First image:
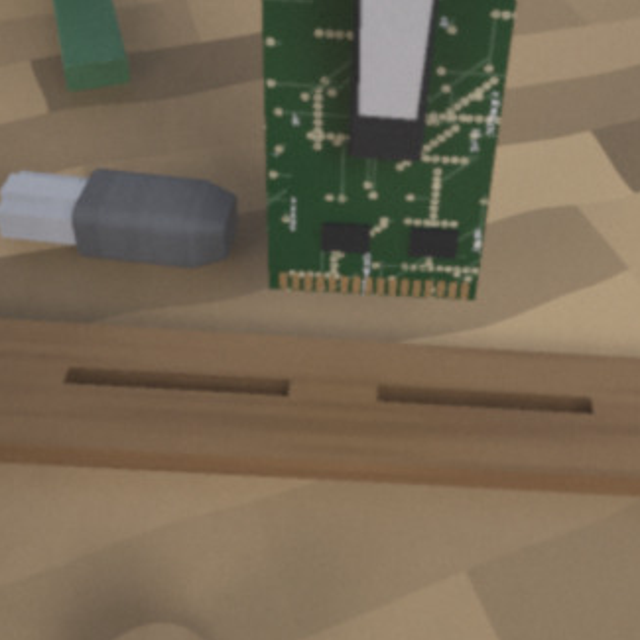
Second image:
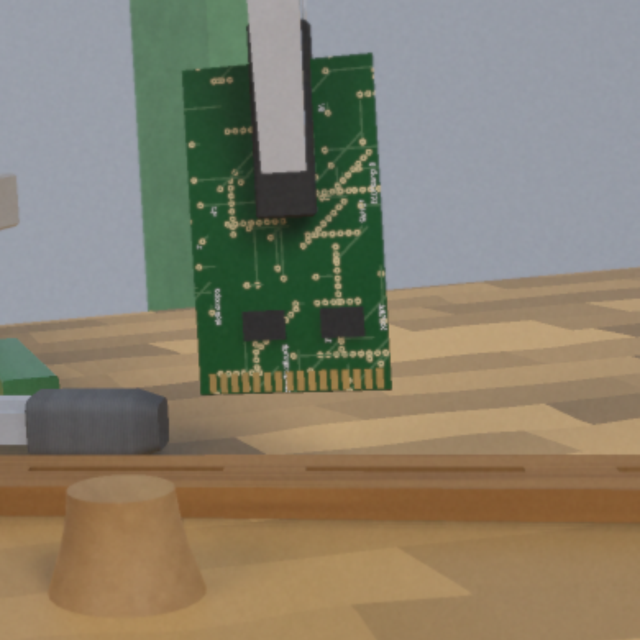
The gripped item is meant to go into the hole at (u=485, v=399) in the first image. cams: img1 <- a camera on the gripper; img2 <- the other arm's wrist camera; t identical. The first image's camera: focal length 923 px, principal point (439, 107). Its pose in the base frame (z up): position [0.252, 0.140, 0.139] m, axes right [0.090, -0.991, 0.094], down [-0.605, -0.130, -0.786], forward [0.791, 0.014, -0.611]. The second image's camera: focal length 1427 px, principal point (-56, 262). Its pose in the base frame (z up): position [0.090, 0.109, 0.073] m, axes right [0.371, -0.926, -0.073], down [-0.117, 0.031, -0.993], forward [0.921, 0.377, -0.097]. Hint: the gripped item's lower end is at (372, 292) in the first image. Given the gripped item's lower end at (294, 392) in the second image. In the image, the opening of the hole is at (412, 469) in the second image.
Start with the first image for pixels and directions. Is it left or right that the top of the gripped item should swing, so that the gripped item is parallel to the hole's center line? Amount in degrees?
Right, 1°
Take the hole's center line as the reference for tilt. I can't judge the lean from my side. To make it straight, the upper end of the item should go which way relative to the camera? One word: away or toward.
toward
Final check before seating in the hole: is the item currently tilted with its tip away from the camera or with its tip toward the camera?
It is tilted with its tip 5° toward the camera.
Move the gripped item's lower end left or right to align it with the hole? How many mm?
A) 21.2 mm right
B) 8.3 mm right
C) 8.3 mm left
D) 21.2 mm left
A
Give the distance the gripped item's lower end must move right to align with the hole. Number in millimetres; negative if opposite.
21.2
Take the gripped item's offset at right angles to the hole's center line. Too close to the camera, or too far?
Too far.
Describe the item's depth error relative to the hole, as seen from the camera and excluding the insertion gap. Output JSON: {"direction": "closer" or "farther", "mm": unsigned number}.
{"direction": "farther", "mm": 9.6}
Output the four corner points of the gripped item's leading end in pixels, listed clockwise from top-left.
(270, 283), (474, 294), (475, 301), (268, 289)
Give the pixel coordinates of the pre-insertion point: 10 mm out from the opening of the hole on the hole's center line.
(493, 362)
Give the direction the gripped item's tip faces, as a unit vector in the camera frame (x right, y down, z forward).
[-0.08, 0.84, 0.54]
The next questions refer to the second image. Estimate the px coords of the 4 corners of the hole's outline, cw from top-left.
(306, 466), (523, 466), (525, 471), (305, 471)
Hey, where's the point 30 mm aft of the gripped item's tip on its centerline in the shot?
(285, 230)
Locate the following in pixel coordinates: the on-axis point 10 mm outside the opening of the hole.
(410, 412)
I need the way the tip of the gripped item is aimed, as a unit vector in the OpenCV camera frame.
[0.06, 1.00, 0.01]
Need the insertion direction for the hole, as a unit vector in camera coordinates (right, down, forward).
[0.07, 0.99, 0.10]
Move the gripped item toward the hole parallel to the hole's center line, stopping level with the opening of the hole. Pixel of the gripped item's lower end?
(297, 453)
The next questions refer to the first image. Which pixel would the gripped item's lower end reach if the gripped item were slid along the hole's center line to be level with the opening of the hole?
(369, 335)
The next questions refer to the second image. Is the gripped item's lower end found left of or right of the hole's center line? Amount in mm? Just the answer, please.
Left, 19.8 mm
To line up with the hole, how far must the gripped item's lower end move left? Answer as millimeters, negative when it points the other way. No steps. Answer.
-19.8
